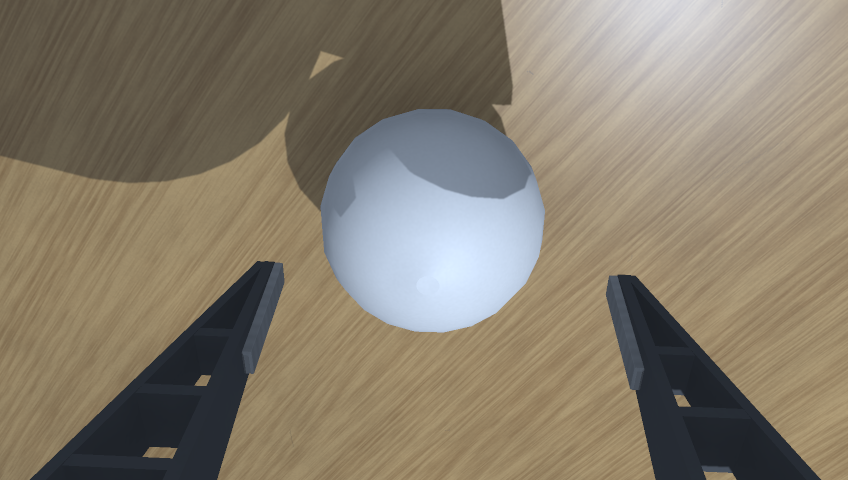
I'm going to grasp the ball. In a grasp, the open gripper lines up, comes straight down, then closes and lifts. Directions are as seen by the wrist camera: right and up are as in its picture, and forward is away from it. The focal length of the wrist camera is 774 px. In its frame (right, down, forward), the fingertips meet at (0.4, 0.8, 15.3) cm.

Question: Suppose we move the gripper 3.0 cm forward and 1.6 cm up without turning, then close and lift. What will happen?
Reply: It's held firmly, and lifts cleanly.

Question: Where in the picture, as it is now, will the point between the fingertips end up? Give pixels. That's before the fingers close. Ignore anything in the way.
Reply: (440, 204)

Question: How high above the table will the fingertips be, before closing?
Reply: 3.2 cm
